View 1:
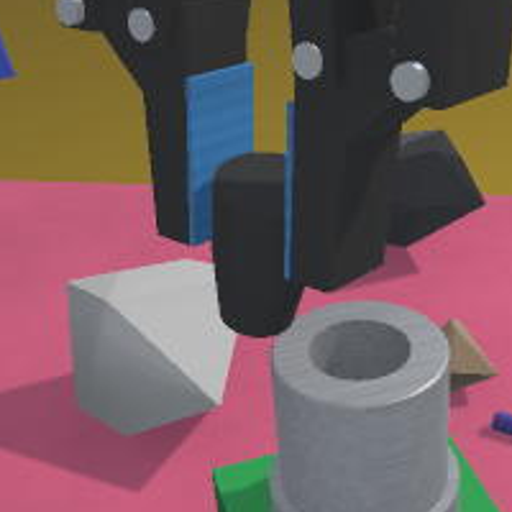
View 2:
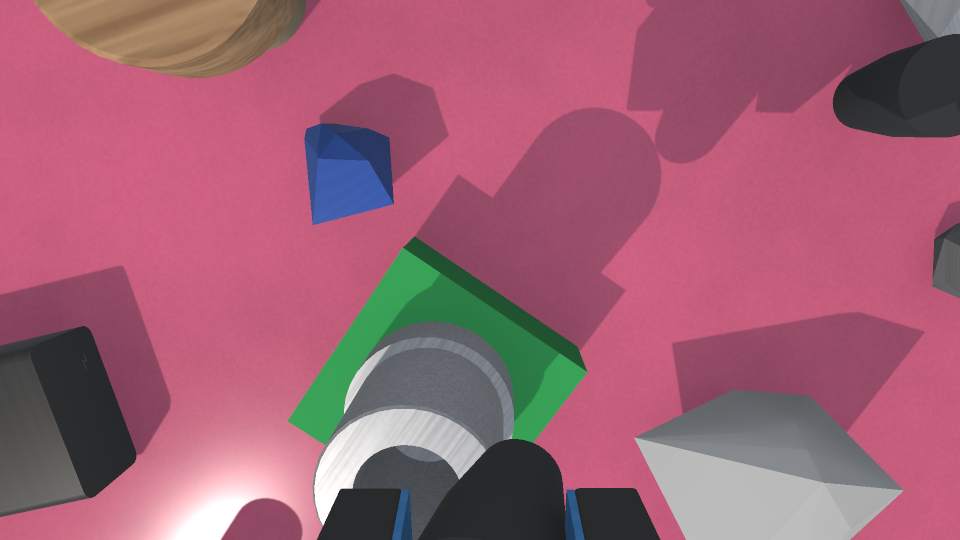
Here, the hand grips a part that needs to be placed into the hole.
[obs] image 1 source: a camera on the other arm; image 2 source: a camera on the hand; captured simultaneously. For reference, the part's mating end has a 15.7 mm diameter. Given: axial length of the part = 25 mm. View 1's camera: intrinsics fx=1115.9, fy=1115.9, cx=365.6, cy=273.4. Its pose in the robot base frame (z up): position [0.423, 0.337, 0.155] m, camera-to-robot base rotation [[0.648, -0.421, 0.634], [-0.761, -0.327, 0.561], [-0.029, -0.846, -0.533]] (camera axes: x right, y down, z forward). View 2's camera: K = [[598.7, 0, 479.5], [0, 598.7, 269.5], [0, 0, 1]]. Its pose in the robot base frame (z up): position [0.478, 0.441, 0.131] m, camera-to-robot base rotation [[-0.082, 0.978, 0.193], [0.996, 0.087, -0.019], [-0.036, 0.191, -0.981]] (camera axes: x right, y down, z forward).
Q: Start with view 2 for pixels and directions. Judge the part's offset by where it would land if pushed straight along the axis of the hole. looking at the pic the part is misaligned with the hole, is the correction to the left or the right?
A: to the left
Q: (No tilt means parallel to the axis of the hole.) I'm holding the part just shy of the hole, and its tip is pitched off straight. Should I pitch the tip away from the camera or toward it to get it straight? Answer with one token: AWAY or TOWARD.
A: AWAY
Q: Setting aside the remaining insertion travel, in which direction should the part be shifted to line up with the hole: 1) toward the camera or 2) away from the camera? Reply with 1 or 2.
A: 2
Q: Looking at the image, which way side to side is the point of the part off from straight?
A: Right
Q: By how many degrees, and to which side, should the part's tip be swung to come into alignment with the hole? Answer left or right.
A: 11.7 degrees, left
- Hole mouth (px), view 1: (359, 349)
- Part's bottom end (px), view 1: (257, 312)
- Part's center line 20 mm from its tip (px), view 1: (268, 210)
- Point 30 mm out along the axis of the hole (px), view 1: (352, 177)
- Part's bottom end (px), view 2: (519, 479)
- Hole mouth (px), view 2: (407, 496)
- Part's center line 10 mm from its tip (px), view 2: (504, 523)
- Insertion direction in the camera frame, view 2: [0.04, -0.19, 0.98]
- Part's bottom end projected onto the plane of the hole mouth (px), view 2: (518, 464)
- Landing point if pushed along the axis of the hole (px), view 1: (259, 333)
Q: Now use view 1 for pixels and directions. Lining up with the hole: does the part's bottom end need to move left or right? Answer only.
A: Right
